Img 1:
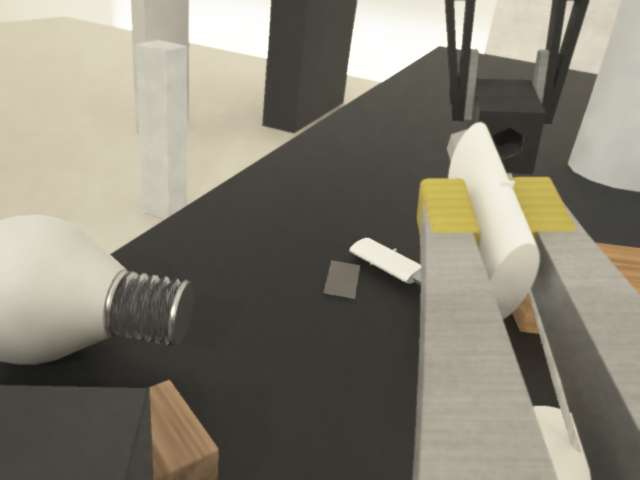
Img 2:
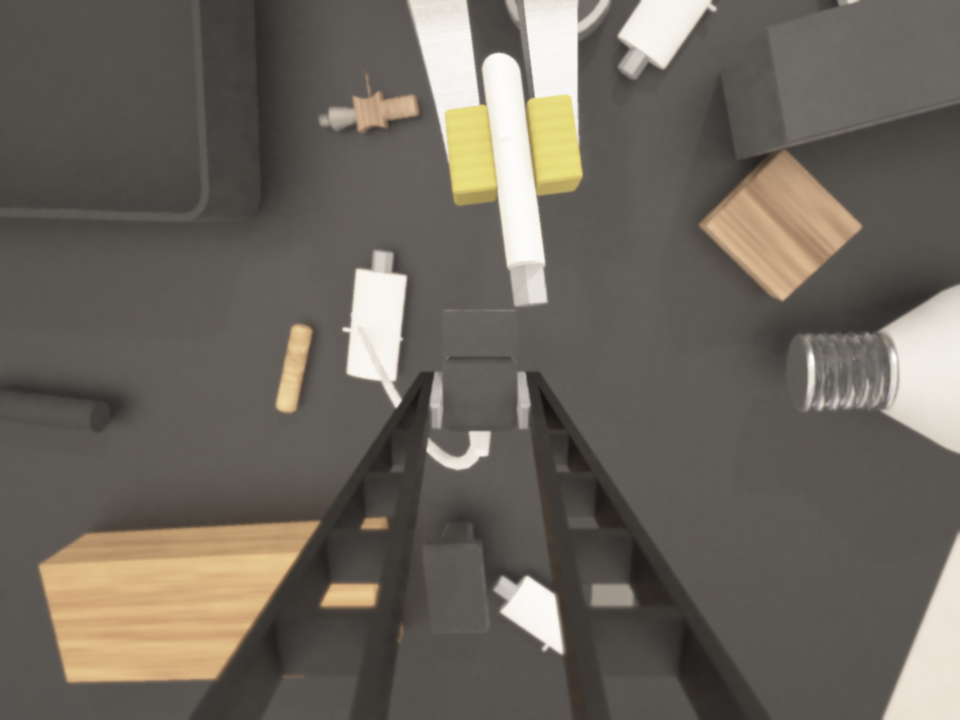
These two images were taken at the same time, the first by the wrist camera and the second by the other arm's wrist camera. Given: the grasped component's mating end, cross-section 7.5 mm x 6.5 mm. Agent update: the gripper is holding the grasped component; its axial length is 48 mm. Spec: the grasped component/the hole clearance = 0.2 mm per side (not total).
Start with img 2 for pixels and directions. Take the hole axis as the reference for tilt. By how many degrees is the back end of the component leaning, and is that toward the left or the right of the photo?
7°, toward the left.

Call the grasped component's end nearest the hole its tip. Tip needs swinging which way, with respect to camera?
Away from the camera.

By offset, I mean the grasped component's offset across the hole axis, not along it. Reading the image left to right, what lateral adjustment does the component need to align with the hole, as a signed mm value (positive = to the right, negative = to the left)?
-11 mm

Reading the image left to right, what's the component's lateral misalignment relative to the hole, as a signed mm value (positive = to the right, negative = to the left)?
+11 mm

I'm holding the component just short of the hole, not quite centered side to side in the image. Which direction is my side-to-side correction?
Leftward.
